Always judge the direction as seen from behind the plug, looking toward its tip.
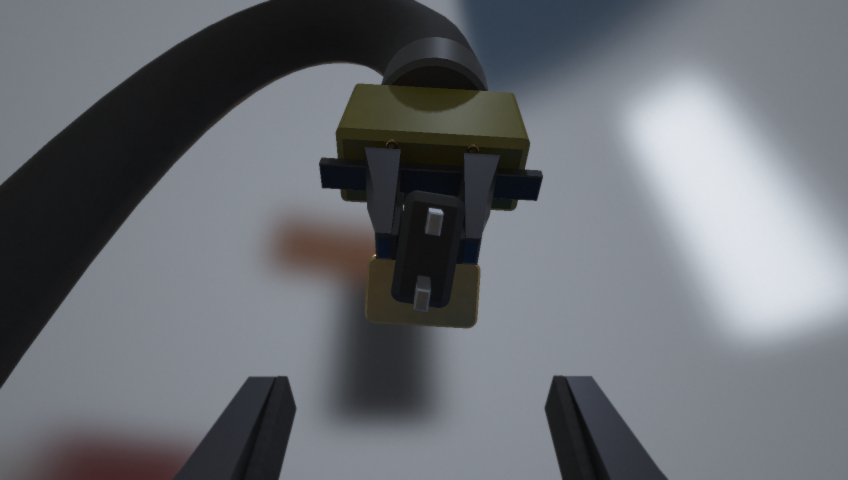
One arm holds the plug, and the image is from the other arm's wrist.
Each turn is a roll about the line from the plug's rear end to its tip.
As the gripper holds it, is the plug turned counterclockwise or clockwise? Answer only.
counterclockwise
